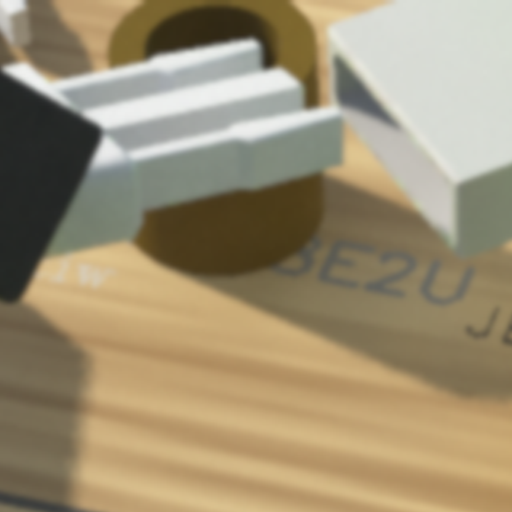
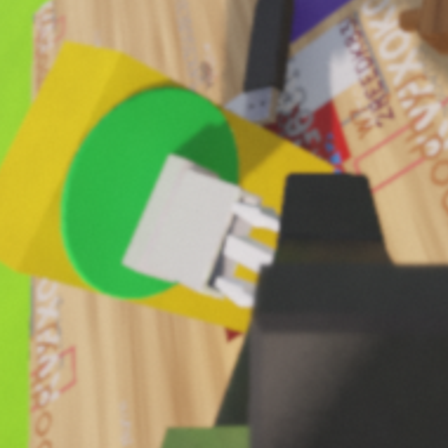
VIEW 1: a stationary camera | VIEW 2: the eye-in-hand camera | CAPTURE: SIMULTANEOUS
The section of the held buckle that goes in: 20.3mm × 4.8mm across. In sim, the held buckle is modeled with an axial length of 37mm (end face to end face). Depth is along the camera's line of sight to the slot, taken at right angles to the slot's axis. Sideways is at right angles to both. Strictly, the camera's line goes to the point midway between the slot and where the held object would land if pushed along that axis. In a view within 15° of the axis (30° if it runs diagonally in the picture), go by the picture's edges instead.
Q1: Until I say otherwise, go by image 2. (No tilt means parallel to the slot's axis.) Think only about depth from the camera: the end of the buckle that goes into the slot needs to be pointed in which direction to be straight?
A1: Toward the camera
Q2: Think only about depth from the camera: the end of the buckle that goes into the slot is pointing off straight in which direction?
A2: Away from the camera
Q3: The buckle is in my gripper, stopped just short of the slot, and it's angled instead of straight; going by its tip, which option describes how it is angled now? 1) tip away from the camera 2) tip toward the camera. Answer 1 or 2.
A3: 1
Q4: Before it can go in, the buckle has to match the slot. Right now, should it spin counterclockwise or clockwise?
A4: clockwise
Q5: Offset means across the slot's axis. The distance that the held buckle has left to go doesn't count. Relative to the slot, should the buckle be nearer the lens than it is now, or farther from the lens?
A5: Farther
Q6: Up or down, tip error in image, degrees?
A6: Up 2°
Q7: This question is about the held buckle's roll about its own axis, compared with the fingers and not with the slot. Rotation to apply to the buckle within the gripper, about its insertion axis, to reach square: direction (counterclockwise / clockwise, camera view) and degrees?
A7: counterclockwise, 15°
